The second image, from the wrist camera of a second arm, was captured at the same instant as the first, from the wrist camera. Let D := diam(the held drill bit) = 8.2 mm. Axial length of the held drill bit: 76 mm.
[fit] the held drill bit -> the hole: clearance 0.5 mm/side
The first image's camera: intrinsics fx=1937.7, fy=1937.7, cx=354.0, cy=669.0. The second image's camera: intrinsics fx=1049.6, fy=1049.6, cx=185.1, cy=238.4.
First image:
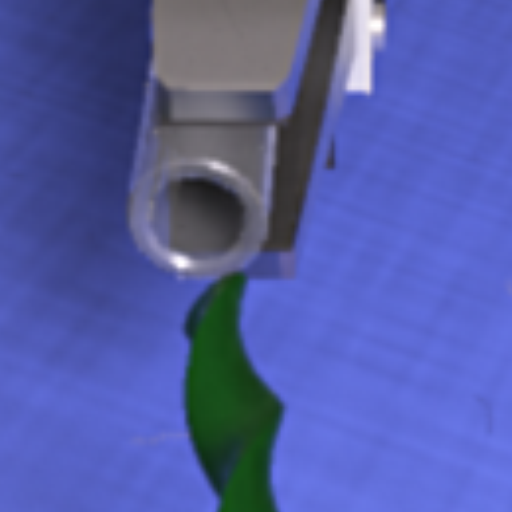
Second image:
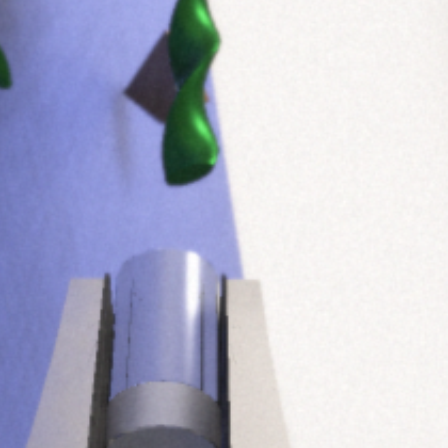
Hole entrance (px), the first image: (196, 223)
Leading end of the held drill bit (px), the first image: (215, 306)
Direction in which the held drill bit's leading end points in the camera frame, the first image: [-0.16, -0.70, 0.69]
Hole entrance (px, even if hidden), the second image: (167, 281)
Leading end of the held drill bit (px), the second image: (189, 175)
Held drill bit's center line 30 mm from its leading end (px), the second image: (195, 15)
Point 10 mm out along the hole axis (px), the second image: (169, 224)
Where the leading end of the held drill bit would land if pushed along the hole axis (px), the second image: (188, 265)
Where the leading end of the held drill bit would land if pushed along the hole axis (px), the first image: (227, 199)

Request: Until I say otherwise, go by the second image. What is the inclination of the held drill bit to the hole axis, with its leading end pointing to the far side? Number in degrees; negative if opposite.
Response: 10

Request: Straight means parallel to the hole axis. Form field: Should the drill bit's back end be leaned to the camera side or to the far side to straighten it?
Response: The back end should be leaned 10° to the far side.

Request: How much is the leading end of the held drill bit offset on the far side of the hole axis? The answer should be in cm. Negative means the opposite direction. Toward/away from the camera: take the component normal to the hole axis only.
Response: -0.30

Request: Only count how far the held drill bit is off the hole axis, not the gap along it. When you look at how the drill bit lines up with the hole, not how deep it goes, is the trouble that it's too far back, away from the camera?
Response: No

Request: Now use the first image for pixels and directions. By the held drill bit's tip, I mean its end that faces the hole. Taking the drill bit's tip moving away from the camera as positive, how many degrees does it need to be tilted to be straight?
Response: -3°
